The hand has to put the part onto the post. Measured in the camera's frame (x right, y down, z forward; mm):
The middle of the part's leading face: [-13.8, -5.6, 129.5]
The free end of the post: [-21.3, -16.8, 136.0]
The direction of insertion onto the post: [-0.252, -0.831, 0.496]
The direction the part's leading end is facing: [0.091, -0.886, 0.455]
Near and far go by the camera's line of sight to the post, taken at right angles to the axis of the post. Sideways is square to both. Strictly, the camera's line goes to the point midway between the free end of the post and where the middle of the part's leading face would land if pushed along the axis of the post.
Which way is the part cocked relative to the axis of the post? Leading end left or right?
right

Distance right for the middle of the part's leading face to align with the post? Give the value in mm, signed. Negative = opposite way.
-4.1

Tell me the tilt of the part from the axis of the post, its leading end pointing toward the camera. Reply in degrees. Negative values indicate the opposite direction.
3

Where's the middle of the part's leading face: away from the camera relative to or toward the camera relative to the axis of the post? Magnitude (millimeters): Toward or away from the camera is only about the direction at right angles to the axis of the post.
away, 0.3 mm
